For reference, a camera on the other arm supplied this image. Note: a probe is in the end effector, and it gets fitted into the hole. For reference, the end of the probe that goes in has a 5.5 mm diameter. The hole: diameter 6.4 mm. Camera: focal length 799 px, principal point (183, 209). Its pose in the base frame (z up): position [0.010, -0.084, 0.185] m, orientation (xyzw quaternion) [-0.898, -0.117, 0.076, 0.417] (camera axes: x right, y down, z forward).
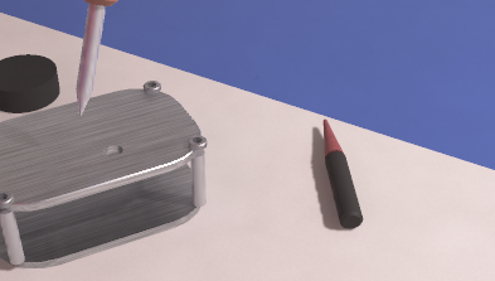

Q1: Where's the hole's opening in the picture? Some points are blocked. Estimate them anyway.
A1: (113, 150)
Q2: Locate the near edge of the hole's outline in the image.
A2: (114, 156)
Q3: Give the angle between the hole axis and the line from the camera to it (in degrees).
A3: 55°
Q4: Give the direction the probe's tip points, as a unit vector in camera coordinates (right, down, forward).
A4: [-0.19, 0.92, 0.33]
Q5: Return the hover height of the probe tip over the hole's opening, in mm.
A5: 14.8 mm
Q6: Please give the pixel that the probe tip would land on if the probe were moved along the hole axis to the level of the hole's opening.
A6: (85, 151)
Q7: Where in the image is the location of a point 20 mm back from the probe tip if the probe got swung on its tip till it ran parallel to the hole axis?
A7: (72, 60)
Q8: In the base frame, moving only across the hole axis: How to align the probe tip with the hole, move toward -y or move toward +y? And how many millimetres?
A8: +y, 2.6 mm
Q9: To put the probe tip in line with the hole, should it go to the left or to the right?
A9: right
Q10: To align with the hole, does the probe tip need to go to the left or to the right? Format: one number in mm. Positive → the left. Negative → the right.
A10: -9.2
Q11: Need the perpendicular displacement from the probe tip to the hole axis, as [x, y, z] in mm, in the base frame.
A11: [9.0, 2.6, 0.0]
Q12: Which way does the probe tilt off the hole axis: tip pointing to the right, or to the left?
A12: left
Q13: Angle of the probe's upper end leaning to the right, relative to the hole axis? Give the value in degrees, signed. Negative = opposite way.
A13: +16
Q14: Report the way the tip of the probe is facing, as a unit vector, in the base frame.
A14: [-0.13, -0.39, -0.91]
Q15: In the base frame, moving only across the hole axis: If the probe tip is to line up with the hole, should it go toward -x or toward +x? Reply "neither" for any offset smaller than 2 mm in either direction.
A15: +x
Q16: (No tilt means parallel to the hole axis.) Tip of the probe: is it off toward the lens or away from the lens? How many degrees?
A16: Toward the lens, 18°
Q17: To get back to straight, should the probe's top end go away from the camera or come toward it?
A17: Toward
